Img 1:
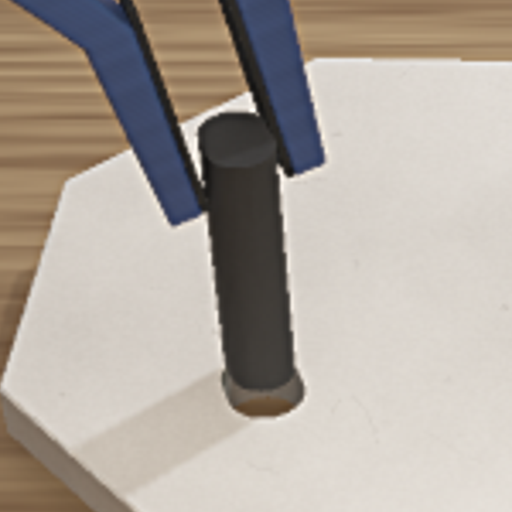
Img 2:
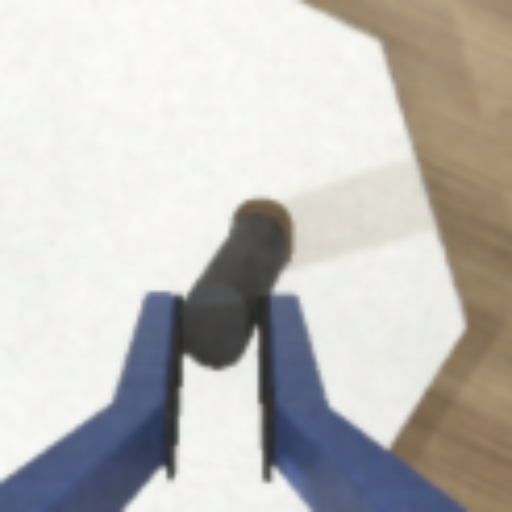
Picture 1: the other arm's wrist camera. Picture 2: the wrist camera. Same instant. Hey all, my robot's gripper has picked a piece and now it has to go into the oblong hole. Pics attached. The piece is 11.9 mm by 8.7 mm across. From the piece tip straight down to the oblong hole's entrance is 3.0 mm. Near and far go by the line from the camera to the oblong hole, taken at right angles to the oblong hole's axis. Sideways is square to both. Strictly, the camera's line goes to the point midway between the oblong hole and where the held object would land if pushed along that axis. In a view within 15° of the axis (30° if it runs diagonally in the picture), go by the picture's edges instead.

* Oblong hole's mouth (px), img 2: [261, 238]
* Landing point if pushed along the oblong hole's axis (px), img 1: [261, 380]
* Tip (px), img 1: [259, 362]
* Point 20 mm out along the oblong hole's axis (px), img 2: [238, 278]
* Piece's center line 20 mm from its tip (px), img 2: [233, 291]
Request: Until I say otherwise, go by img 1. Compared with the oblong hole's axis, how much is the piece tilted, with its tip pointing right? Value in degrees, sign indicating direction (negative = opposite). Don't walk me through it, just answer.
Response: 0
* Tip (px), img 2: [257, 249]
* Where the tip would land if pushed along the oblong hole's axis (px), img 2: [260, 243]
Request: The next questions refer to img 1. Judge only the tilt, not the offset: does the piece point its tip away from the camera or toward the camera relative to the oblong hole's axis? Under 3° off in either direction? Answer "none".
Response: none
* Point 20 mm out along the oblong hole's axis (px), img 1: [249, 257]
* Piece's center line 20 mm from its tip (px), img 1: [246, 232]
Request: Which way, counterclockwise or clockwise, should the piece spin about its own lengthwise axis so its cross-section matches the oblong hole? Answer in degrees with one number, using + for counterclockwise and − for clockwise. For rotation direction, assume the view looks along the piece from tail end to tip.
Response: -1
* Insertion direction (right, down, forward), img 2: [0.22, -0.33, 0.92]
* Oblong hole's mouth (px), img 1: [262, 384]
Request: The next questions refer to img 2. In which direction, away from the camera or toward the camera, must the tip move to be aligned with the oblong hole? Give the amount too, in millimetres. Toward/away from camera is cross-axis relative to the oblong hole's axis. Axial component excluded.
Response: 0.8 mm toward
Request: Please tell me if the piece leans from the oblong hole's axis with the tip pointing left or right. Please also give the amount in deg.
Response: 0°
